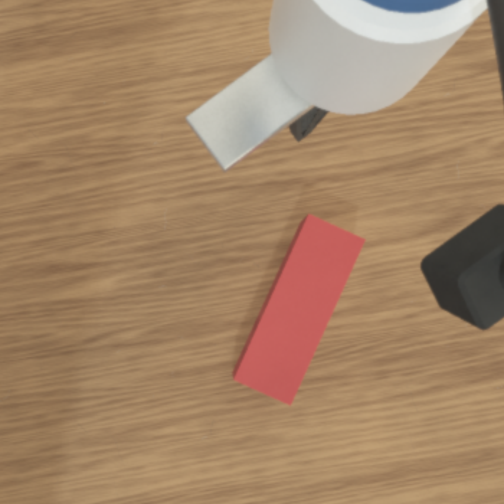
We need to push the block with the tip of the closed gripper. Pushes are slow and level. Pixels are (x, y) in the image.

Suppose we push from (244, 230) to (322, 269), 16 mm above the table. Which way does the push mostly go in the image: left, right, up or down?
right

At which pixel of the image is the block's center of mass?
(295, 309)

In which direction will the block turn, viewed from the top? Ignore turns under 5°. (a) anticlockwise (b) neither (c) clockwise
c
